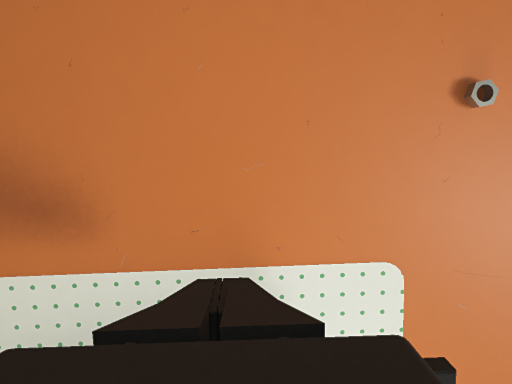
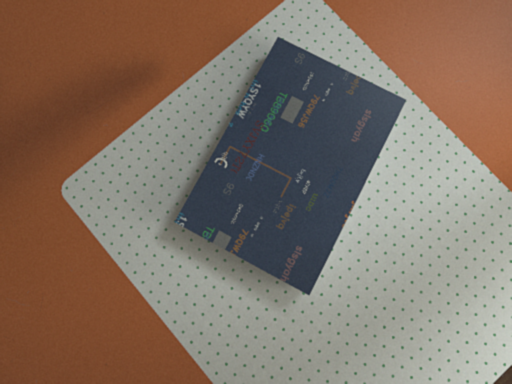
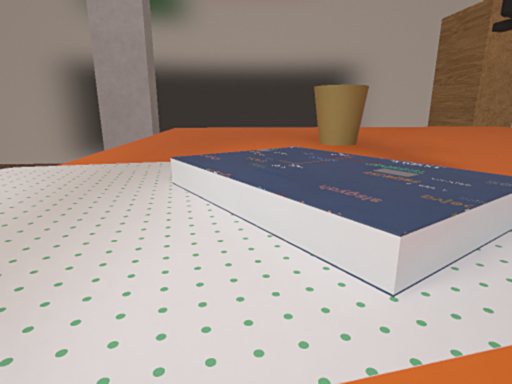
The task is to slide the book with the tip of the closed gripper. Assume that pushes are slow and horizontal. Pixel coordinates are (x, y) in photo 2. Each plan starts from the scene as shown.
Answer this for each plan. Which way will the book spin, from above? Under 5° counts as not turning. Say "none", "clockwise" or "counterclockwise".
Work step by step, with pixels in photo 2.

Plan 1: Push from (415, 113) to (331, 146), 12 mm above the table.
Center of mass: (291, 162)
The line of the push goes through the center of mass.
The fingertip meets that side 50° from head-on, so it slides along it, and the force ends up right of the center of mass.
That turns it counterclockwise.
Answer: counterclockwise

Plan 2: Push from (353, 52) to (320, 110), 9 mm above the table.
Center of mass: (291, 162)
The line of the push goes through the center of mass.
That leaves almost no lever to turn it.
Answer: none

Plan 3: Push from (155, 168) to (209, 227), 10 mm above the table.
Center of mass: (291, 162)
Looking along the push, its line passes 96 mm right of the center of mass.
Pushing on the right turns it counterclockwise.
Answer: counterclockwise

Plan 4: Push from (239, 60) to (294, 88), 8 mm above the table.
Center of mass: (291, 162)
Looking along the push, its line passes 66 mm left of the center of mass.
Pushing on the left turns it clockwise.
Answer: clockwise

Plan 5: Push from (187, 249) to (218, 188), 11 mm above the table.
Center of mass: (291, 162)
Looking along the push, its line passes 49 mm left of the center of mass.
Pushing on the left turns it clockwise.
Answer: clockwise

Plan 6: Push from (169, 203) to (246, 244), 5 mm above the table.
Center of mass: (291, 162)
Looking along the push, its line passes 86 mm right of the center of mass.
Pushing on the right turns it counterclockwise.
Answer: counterclockwise

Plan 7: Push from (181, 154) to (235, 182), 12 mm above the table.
Center of mass: (291, 162)
Looking along the push, its line passes 41 mm right of the center of mass.
Pushing on the right turns it counterclockwise.
Answer: counterclockwise

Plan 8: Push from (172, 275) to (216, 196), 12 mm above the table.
Center of mass: (291, 162)
Looking along the push, its line passes 46 mm left of the center of mass.
Pushing on the left turns it clockwise.
Answer: clockwise
